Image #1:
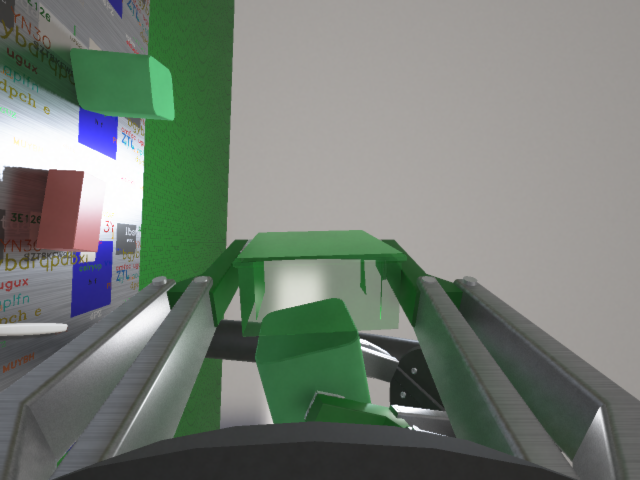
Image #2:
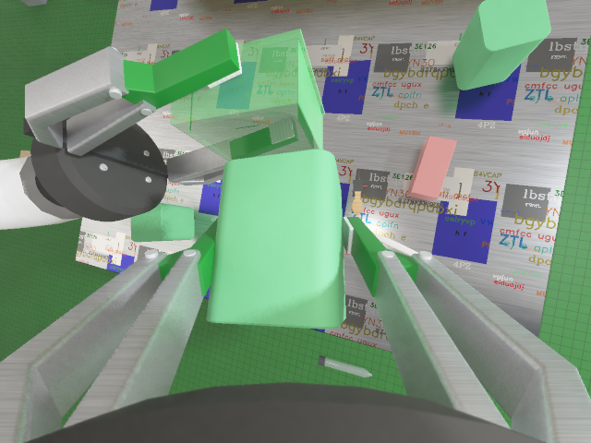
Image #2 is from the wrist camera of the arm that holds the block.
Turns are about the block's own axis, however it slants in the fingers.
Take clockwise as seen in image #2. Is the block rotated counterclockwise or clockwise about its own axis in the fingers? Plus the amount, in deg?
16° counterclockwise
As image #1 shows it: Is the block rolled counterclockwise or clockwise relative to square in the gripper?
clockwise
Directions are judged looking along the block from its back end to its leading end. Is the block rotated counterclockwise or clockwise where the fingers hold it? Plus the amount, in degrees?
16° counterclockwise
